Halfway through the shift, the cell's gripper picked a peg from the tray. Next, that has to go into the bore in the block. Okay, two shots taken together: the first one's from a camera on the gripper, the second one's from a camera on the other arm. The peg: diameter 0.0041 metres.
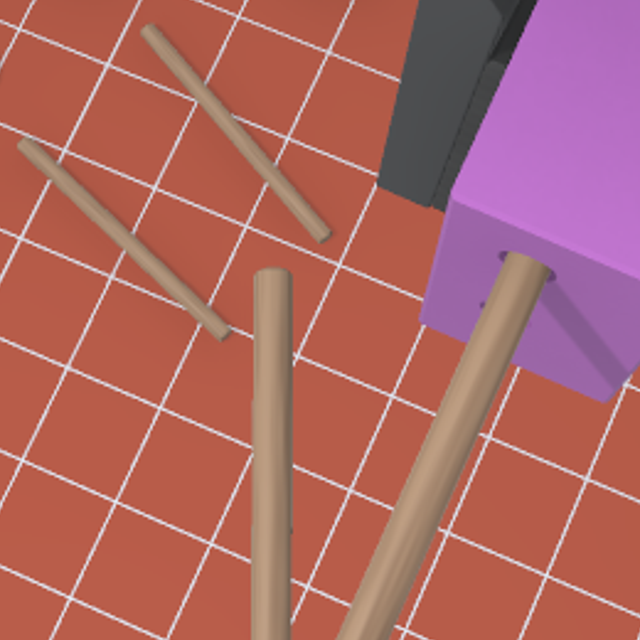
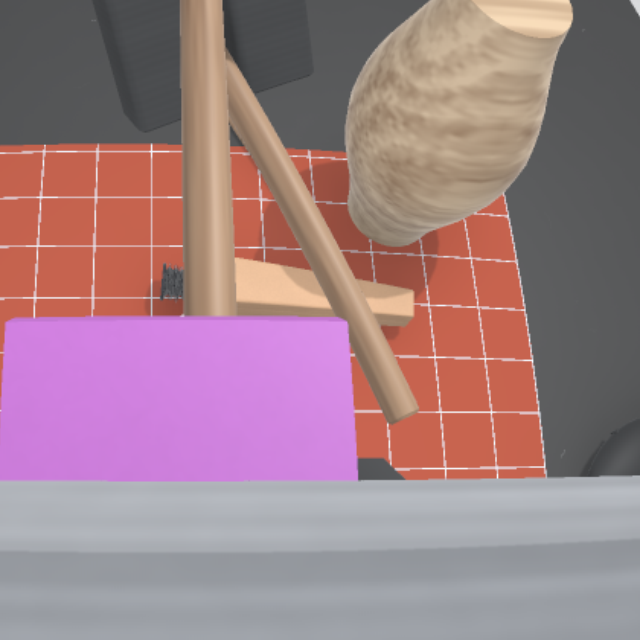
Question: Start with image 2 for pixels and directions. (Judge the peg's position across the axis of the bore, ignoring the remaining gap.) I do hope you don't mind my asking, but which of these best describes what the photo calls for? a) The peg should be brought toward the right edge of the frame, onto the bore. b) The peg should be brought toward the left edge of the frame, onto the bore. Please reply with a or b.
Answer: b

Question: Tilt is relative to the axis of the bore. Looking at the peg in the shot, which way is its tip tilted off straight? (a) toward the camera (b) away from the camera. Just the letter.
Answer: b

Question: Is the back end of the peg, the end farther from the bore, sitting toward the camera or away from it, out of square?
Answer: Toward the camera

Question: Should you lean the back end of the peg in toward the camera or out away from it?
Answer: away

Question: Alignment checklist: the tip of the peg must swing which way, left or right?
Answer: left

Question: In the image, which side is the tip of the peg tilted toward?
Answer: Right

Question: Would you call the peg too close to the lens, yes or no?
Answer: No

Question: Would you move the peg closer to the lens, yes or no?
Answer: Yes

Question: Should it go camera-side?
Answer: Yes.
